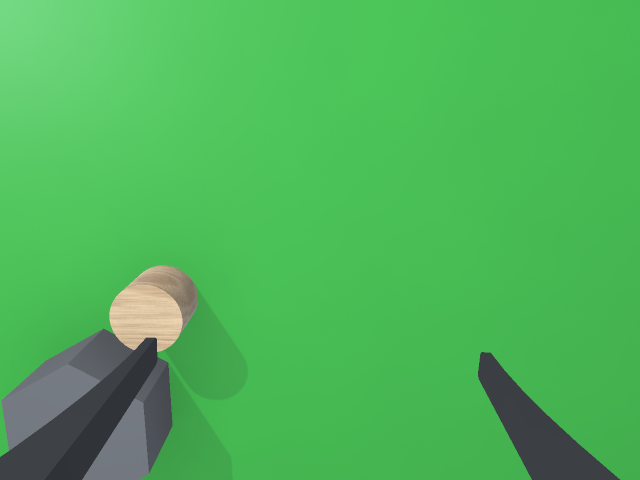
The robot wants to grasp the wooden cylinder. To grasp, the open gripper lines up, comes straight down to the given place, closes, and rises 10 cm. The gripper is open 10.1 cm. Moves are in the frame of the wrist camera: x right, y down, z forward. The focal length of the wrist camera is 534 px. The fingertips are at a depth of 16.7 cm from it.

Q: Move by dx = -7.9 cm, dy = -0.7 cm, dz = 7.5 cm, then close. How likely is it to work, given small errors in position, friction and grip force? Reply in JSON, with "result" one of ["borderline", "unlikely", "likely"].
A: {"result": "borderline"}
